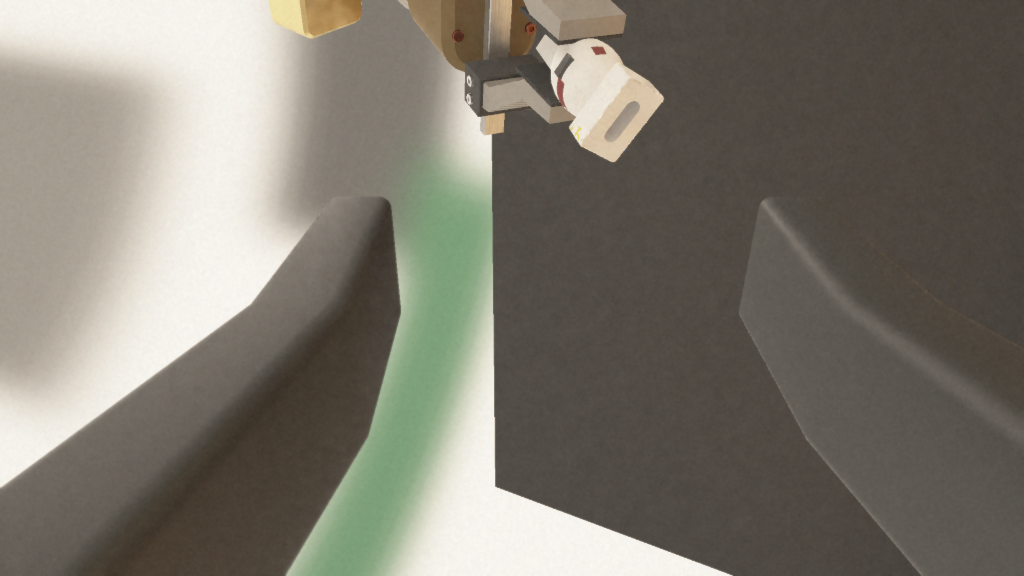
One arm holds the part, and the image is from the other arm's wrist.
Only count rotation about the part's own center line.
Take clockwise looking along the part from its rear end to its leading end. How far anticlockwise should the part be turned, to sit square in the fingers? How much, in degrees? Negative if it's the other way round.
-31
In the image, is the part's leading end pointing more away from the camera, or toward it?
toward
